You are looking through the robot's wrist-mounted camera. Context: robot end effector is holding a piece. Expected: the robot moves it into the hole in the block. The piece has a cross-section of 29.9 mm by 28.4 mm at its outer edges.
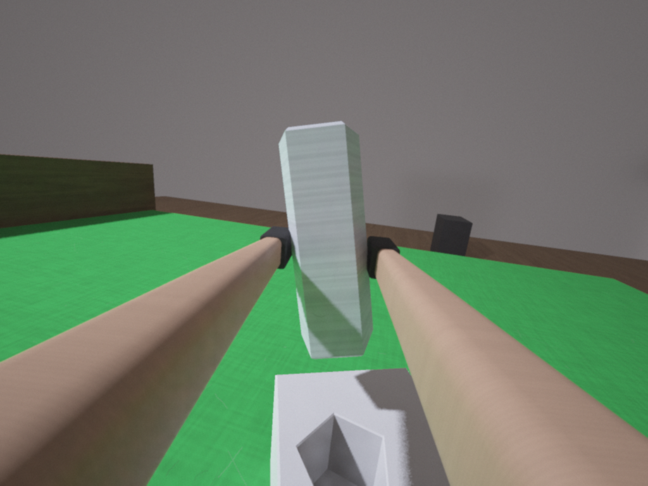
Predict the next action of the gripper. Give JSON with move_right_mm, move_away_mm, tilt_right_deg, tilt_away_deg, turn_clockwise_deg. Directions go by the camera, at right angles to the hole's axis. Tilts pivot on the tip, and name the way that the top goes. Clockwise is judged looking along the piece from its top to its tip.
{"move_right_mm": 8.1, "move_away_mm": -24.6, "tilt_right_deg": 12, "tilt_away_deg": -3, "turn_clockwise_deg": -13}
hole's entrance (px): (345, 455)
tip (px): (337, 340)
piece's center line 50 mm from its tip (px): (325, 215)
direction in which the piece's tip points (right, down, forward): [0.10, 0.98, 0.16]
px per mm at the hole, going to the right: 3.1
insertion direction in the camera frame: [-0.09, 0.96, 0.25]
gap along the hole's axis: 0.026 m
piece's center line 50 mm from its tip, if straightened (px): (352, 216)
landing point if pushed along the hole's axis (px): (331, 393)
